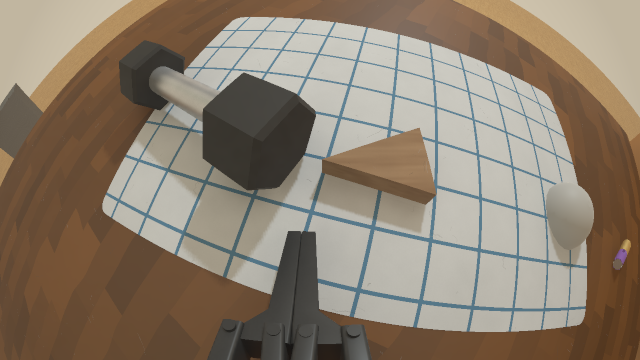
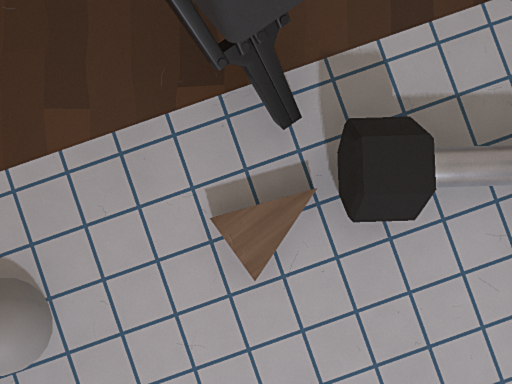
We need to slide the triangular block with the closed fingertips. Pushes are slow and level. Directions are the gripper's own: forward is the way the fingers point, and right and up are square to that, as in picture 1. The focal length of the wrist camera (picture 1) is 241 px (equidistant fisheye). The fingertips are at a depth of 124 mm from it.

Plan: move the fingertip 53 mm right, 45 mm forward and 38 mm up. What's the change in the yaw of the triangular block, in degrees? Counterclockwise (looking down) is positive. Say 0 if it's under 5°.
-41

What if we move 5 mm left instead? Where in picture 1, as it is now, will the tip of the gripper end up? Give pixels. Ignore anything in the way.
(292, 242)

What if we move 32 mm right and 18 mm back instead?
(369, 264)
